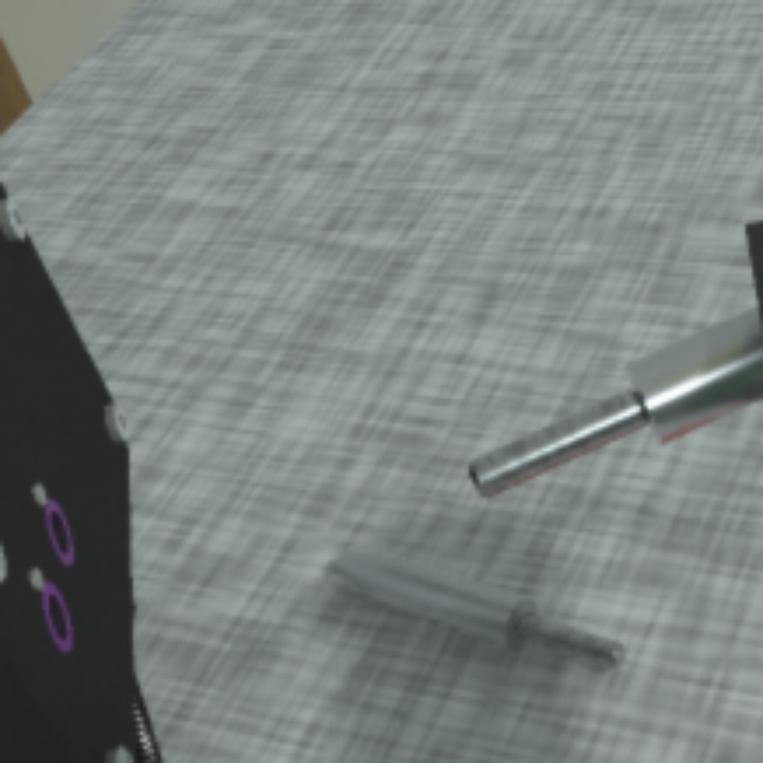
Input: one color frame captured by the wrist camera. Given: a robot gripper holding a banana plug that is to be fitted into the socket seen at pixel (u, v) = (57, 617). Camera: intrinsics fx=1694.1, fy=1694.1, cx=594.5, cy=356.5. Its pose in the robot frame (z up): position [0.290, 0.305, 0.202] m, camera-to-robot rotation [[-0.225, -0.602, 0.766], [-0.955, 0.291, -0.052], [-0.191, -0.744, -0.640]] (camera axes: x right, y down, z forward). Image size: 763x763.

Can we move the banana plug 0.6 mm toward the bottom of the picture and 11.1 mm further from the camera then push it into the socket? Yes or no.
No. That move goes the wrong way. Swing the banana plug's tail end 7° toward the bottom of the picture, pivoting on its leading end. Shift the banana plug 0.6 mm toward the bottom of the picture and 11.1 mm nearer to the camera. Then guide it straight in.
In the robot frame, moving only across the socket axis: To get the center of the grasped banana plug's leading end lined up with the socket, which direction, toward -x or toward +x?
-x
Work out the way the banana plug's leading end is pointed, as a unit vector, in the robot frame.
[-0.09, 0.99, -0.09]
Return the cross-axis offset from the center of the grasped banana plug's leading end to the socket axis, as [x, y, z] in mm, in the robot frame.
[-8.6, 0.0, 7.1]
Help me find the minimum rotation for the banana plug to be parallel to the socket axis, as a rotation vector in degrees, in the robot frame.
[5, 0, -5]
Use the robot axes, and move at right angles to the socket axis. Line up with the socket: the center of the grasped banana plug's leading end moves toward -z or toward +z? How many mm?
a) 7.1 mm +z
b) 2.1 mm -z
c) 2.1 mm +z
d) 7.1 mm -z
a
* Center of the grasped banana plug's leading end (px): (473, 482)
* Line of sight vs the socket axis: 74°
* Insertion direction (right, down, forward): [-0.96, 0.29, -0.05]
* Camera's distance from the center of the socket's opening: 15.9 cm
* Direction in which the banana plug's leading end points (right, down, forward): [-0.91, 0.41, -0.06]
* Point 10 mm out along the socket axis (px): (166, 583)
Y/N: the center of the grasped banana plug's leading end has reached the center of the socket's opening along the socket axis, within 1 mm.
No
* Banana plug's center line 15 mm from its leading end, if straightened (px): (622, 436)
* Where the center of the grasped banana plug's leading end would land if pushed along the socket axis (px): (88, 600)
